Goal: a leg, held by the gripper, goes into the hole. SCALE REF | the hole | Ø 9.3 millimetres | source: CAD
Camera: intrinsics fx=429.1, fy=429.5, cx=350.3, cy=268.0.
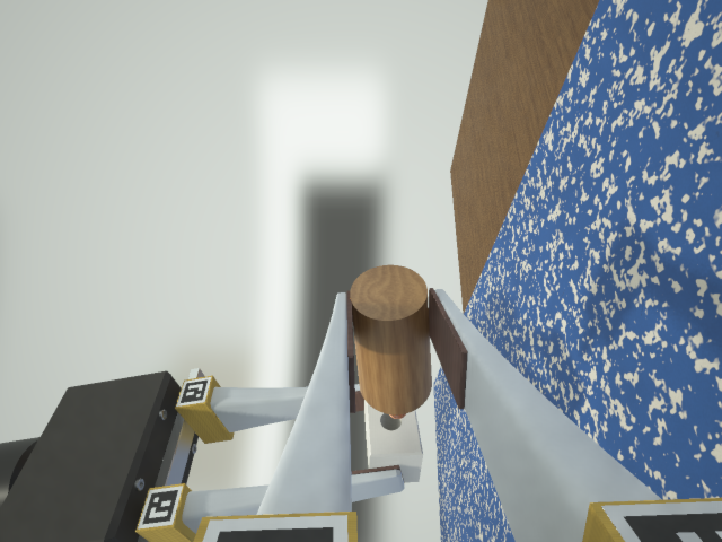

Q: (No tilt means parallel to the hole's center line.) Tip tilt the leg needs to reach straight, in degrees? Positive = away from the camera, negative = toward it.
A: -4°

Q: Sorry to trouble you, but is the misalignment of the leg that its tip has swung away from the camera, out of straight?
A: Yes

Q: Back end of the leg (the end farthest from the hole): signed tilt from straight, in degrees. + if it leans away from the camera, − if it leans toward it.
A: -4°

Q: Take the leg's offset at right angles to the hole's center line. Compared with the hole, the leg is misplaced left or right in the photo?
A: Right

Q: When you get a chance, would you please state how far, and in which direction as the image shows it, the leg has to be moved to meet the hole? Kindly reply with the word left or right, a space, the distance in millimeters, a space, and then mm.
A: left 2.5 mm

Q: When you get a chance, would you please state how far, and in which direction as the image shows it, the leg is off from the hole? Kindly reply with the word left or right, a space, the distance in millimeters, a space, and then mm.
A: right 2.5 mm

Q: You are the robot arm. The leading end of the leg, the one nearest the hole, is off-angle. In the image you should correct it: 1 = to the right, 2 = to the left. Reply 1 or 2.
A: 2

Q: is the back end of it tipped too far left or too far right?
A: left

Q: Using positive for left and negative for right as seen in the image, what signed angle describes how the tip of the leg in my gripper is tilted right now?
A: -4°

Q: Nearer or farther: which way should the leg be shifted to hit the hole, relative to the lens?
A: Farther

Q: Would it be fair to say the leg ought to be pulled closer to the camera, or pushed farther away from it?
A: pushed

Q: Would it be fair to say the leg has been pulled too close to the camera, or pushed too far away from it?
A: pulled
